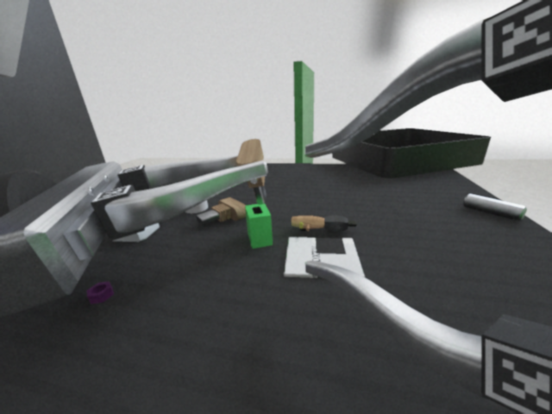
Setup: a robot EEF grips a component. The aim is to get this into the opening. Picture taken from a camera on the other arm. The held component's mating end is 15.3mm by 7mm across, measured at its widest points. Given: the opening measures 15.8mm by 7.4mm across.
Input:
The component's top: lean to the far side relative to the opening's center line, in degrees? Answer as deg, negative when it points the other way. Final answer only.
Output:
-13

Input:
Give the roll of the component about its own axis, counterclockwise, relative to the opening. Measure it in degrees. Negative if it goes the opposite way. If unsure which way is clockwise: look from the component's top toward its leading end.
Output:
-17

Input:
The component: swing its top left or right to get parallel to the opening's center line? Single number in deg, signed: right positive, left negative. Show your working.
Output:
Leading end at (261, 199)
30 mm back along its center line: (253, 168)
If it were straight, that would be at (259, 164)
The difference has a component of 5.6 px left
At about 1.27 px/mm, that's 5.6 / 1.27 = 4.4 mm
Its top leans asin(4.4 / 30) = 8° that way, so its leading end points right
=> 8

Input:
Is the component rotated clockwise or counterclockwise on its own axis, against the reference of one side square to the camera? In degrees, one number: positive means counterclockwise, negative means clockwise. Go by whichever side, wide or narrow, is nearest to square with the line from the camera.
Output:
-12

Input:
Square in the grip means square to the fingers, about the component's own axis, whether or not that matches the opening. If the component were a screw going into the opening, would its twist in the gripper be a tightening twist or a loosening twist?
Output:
It would be a tightening twist of 26 degrees.
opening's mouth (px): (257, 210)
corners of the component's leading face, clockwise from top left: (258, 194), (266, 194), (265, 204), (257, 205)
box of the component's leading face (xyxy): [257, 194, 266, 205]
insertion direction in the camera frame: [0.05, 0.91, 0.42]
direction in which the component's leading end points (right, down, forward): [0.17, 0.77, 0.62]
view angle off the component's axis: 55°
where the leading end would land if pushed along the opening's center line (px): (262, 209)
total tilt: 16°
